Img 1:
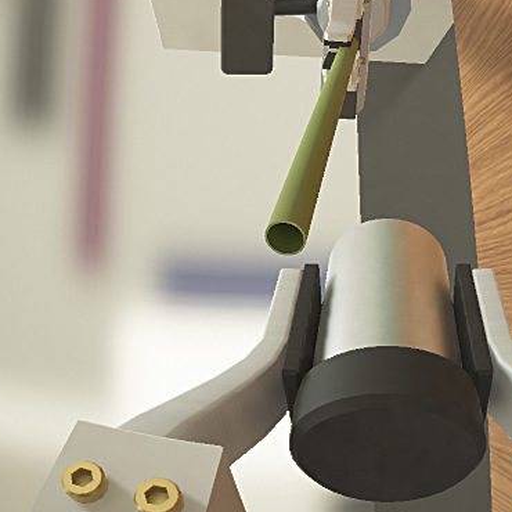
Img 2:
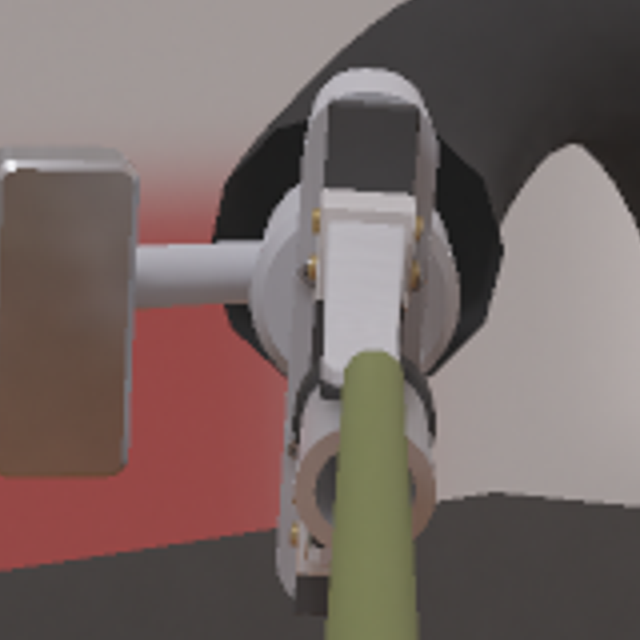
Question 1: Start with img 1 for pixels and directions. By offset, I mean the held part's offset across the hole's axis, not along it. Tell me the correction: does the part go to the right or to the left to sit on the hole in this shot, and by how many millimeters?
To the right, 19.2 millimeters
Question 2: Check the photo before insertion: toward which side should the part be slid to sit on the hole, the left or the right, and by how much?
The right, 19.2 mm
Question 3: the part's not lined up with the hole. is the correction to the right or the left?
to the right
